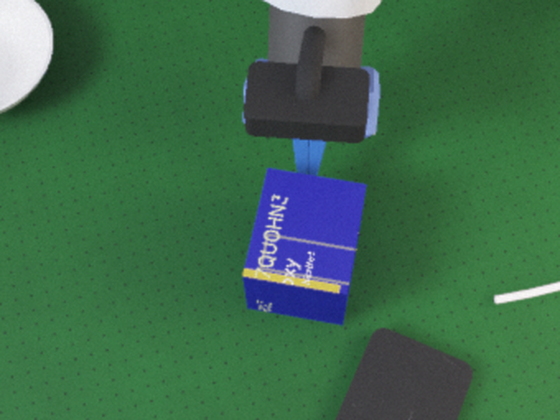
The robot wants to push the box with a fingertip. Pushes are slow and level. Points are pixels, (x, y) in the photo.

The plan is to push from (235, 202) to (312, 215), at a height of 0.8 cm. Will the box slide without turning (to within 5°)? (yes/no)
no
